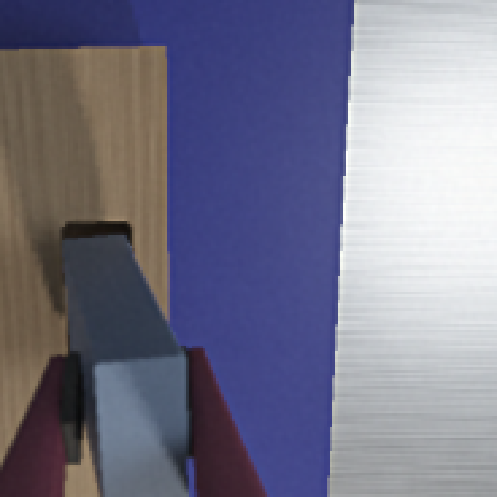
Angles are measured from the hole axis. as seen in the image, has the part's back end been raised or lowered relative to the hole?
it's been lowered.
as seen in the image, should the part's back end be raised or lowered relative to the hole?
it should be raised.
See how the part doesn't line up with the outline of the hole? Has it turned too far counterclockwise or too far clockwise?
counterclockwise
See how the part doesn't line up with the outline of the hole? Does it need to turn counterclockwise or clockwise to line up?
clockwise
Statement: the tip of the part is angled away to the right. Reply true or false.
false
